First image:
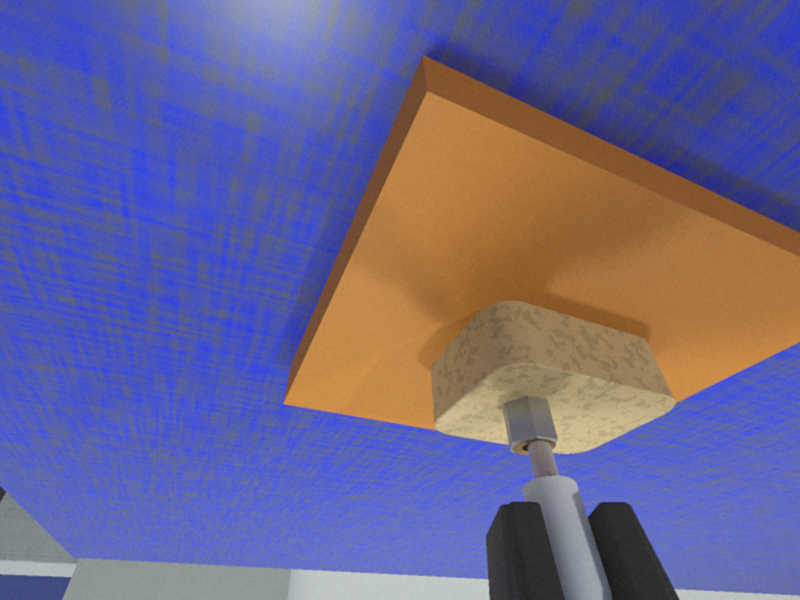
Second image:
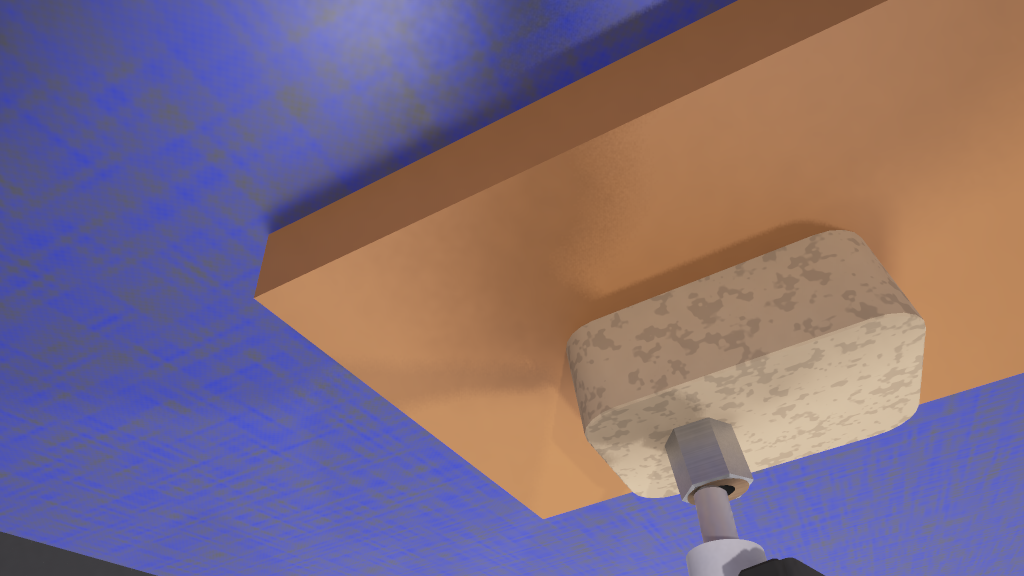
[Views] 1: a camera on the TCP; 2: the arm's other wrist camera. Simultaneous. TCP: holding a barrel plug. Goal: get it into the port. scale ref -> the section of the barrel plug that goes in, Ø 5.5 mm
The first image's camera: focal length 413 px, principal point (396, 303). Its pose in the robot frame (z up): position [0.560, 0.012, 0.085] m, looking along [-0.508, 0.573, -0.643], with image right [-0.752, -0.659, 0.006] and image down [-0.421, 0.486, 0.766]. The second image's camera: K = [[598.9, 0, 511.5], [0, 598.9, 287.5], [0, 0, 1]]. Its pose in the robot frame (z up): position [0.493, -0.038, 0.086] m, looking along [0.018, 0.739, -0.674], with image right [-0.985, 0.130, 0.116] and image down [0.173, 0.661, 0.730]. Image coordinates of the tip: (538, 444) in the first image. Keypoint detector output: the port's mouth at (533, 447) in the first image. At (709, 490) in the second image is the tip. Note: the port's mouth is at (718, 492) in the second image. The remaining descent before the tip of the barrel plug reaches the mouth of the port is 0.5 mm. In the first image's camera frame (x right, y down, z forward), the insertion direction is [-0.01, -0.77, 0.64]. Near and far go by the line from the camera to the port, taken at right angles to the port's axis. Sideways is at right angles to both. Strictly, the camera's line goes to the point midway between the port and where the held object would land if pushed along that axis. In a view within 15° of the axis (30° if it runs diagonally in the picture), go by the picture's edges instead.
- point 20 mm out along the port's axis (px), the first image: (553, 536)
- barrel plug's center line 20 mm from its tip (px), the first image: (560, 531)
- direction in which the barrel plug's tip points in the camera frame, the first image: [0.02, -0.65, 0.76]
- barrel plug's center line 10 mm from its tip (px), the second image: (723, 549)
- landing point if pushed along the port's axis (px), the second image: (708, 488)
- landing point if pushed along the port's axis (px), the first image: (537, 442)

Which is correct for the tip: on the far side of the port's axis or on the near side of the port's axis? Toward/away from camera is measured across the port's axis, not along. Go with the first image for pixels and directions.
near side

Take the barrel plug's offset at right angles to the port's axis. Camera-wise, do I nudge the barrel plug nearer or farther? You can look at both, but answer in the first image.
farther

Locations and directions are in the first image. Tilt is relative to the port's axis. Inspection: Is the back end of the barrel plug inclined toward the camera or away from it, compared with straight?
The back end is inclined 9° toward the camera.

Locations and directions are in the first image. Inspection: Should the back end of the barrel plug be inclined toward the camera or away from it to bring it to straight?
The back end should be inclined 9° away from the camera.
